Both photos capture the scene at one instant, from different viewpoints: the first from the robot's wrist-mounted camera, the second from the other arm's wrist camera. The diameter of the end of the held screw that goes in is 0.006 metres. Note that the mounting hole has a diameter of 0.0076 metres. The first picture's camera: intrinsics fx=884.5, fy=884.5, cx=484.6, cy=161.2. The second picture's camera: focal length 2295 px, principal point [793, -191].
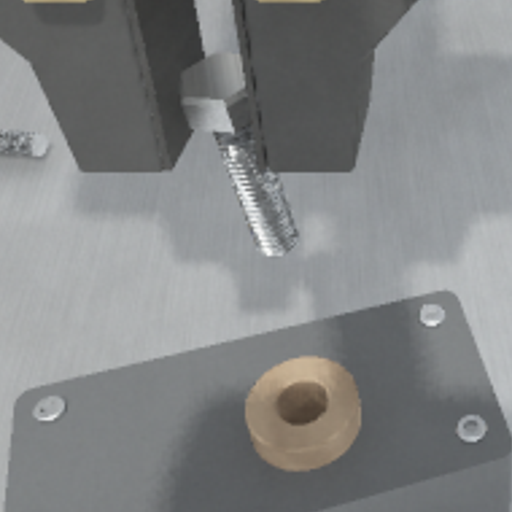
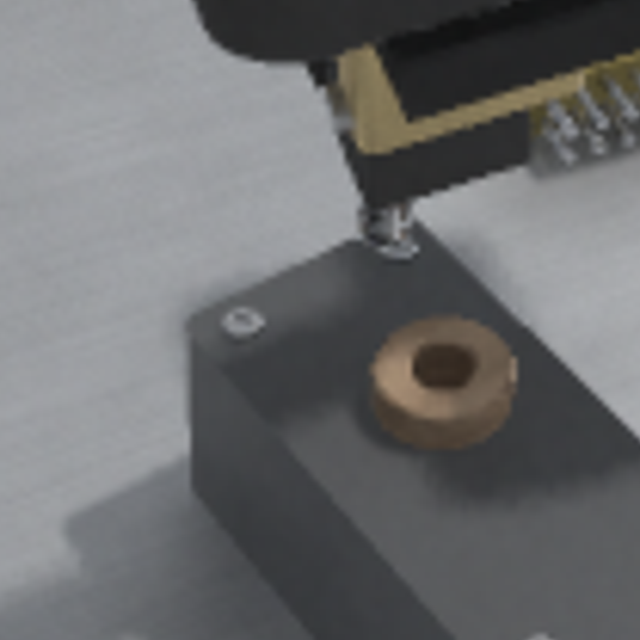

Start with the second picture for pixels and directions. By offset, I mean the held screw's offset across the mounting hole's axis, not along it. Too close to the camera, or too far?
Too close.
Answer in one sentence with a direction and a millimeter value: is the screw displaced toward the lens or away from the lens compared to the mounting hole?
It is displaced 4 mm toward the lens.
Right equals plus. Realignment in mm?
7 mm
